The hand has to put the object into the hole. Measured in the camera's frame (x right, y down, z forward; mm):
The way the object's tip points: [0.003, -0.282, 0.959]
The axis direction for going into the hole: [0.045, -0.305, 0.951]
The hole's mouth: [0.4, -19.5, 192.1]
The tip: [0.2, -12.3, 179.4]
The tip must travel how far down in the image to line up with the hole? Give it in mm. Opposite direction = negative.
-3
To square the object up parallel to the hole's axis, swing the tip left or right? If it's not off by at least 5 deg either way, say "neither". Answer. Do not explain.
neither
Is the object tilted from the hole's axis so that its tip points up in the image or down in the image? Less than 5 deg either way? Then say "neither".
neither
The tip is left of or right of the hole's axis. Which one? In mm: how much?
0 mm
